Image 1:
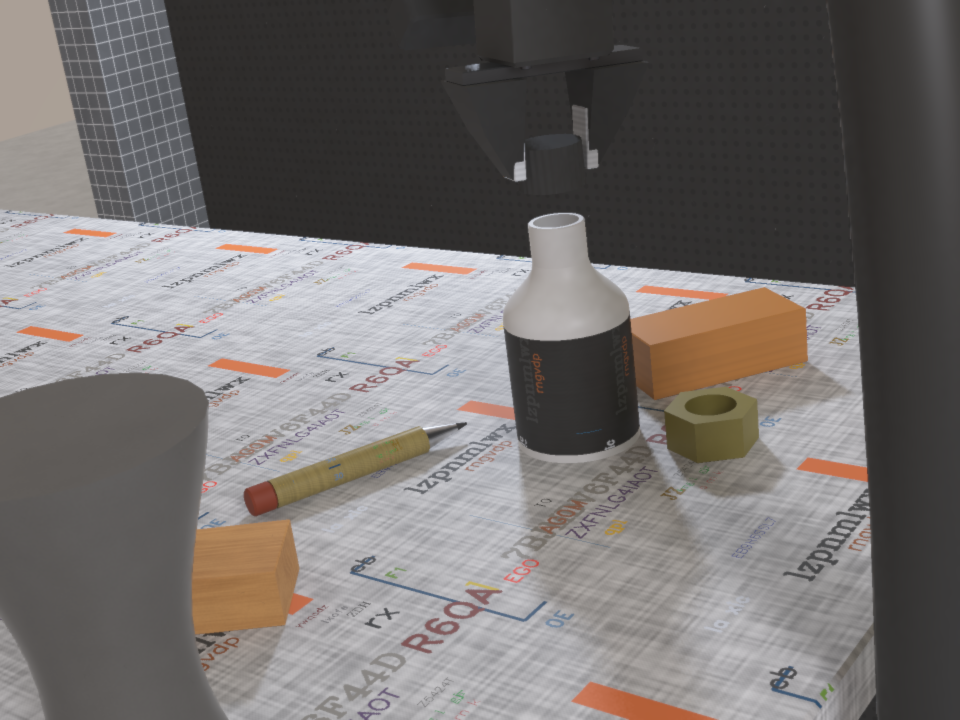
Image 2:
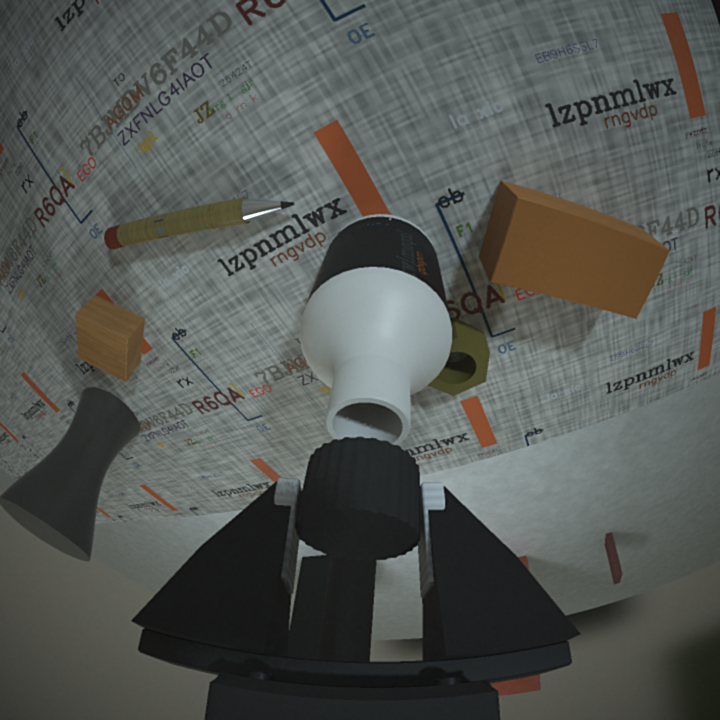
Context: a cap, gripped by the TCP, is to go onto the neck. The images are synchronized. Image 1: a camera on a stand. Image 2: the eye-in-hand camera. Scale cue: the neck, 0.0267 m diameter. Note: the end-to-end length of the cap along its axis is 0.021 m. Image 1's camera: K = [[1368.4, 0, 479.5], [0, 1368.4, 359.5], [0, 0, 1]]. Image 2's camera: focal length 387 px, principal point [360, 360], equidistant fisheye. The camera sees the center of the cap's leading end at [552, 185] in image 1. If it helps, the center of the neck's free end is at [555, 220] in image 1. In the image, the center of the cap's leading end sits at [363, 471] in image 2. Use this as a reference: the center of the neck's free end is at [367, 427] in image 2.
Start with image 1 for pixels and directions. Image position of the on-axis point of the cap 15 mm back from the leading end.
[548, 154]
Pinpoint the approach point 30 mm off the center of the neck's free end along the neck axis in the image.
[549, 158]
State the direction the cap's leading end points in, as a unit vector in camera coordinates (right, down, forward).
[0.13, 0.92, 0.36]
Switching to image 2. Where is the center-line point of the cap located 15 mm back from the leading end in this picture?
[358, 518]
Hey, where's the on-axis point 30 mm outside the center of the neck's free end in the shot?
[359, 512]
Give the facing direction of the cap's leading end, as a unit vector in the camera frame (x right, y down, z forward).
[0.09, -0.63, 0.77]
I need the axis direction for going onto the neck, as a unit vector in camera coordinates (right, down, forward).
[0.08, -0.63, 0.77]
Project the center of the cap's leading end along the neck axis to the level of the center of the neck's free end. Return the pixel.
[367, 427]
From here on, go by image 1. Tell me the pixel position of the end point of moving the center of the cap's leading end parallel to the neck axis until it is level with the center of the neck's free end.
[556, 220]
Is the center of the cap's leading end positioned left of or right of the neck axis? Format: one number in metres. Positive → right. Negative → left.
0.0001
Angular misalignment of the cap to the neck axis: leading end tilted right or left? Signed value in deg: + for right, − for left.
0
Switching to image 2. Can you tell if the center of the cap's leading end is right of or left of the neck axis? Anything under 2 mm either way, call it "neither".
neither
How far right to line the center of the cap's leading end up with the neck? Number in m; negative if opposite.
-0.0002
